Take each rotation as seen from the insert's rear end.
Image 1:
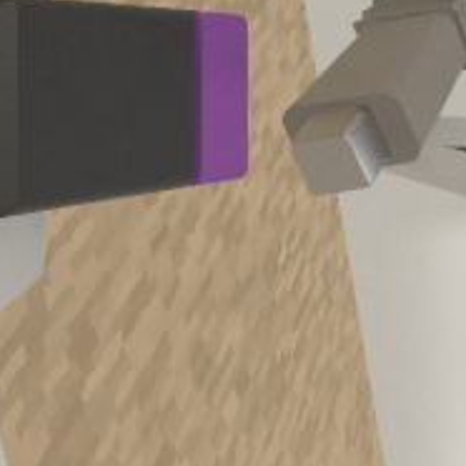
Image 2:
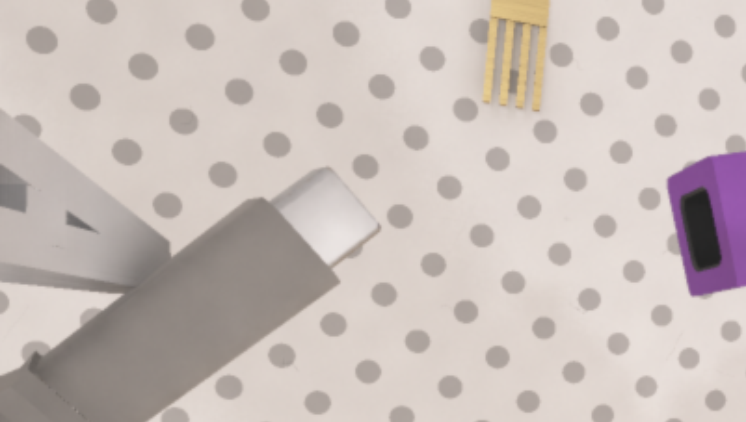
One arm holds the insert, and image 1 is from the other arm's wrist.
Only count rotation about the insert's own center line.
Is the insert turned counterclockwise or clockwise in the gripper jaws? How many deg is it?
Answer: clockwise, 10.0°
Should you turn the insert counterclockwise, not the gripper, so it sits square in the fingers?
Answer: yes
